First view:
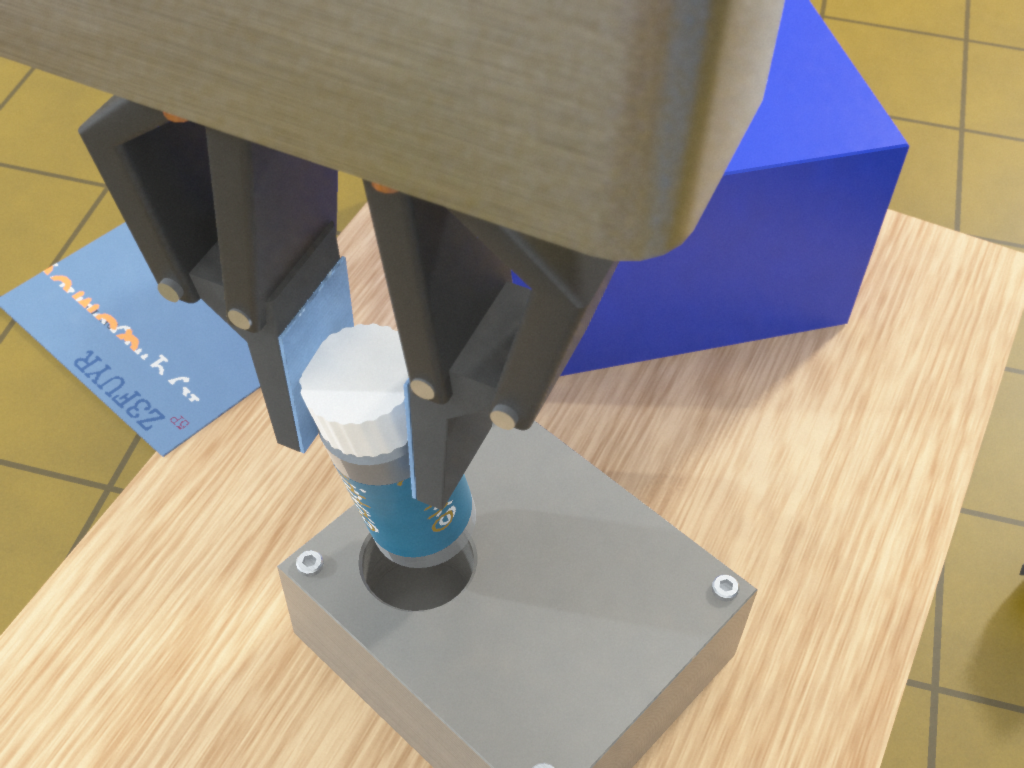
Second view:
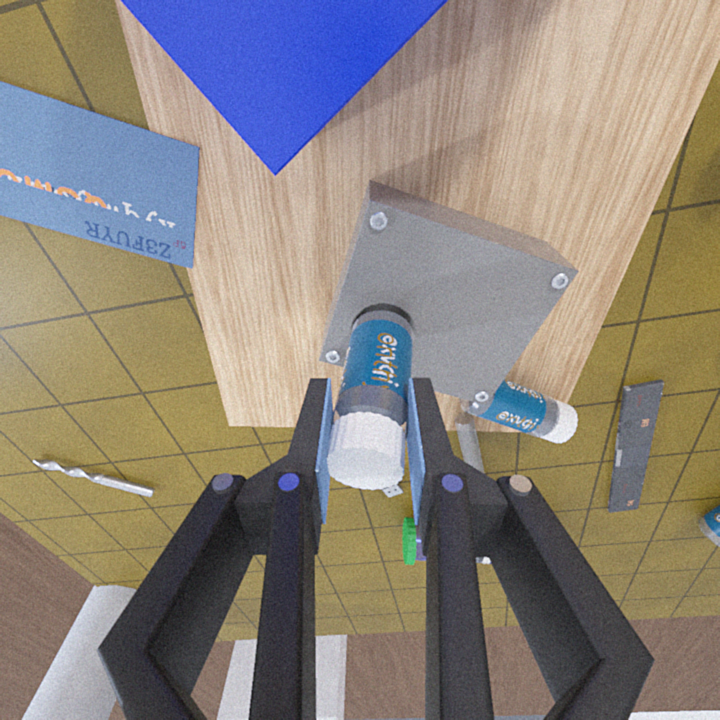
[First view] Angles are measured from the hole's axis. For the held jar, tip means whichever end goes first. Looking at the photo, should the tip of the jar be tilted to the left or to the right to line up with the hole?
To the left.
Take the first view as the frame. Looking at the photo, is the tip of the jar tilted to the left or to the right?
To the right.
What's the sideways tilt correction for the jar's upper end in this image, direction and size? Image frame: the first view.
Right, 10°
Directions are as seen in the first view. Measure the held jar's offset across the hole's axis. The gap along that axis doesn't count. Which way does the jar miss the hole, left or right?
right
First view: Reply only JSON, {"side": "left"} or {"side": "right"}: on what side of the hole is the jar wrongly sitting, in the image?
{"side": "right"}
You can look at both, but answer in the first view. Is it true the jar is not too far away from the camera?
No
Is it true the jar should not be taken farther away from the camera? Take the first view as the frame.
Yes
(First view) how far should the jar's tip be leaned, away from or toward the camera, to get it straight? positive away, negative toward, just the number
-4°
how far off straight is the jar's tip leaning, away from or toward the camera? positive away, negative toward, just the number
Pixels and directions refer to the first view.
+4°
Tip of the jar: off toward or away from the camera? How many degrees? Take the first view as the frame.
Away, 4°
